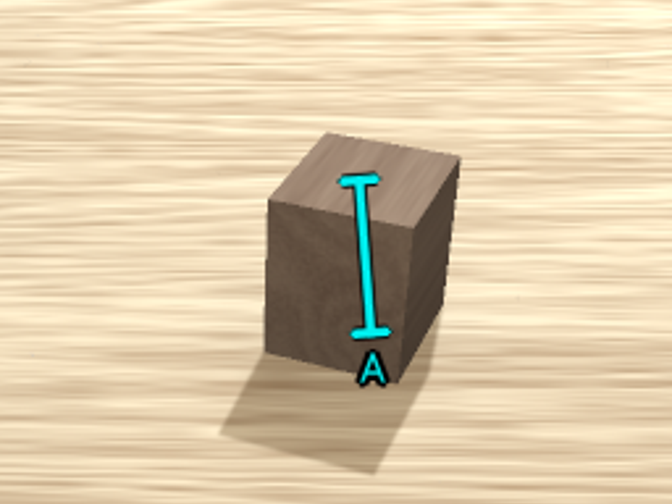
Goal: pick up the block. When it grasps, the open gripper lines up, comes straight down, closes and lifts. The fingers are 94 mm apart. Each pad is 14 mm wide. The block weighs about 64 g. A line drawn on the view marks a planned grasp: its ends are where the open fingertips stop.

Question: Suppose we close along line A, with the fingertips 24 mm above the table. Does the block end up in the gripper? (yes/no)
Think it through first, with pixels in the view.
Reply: Open fingertips: [370, 332] and [359, 180]
Way in: clear.
The fingers overlap it by 28 mm from their tips.
Width at the pads: 54 mm
Once gripped, the pads press on it about 15° from head-on.
Weight: about 64 g
Center of mass: [361, 255], 1 mm horizontally from the middle of where it's gripped
The pads can hold that.
Answer: yes
